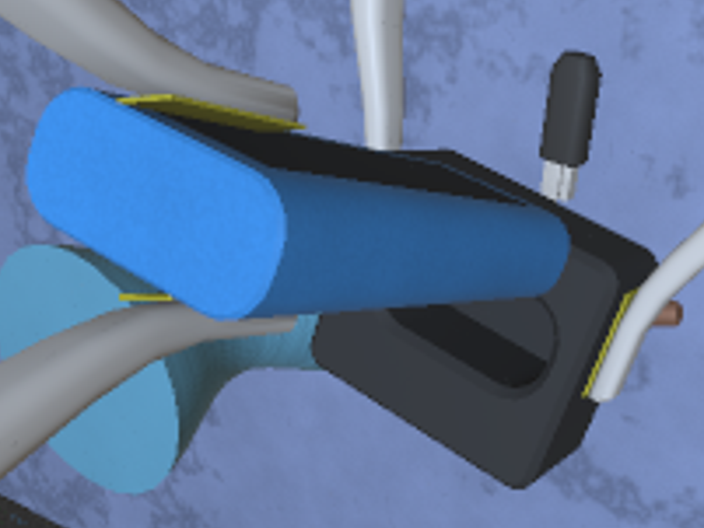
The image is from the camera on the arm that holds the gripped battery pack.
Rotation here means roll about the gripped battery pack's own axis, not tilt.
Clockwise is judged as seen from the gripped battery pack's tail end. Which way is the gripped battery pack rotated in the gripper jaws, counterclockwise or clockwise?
Clockwise
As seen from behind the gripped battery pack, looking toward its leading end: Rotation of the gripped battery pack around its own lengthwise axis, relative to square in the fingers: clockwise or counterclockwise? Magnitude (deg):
Clockwise, 24 deg
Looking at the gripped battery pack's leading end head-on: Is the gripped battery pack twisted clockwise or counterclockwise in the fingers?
Counterclockwise
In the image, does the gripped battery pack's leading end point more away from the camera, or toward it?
Away
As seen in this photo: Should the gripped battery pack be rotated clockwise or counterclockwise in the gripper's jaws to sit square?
Counterclockwise
